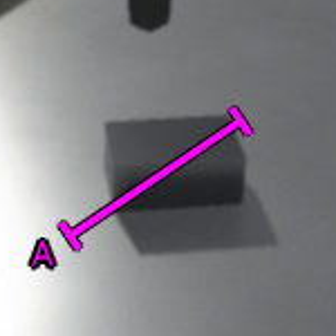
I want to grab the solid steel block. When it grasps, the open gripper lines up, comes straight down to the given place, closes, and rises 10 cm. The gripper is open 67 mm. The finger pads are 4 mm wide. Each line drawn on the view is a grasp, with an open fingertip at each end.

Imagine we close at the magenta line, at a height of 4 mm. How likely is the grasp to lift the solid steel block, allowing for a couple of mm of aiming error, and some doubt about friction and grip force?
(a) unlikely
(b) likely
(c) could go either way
b
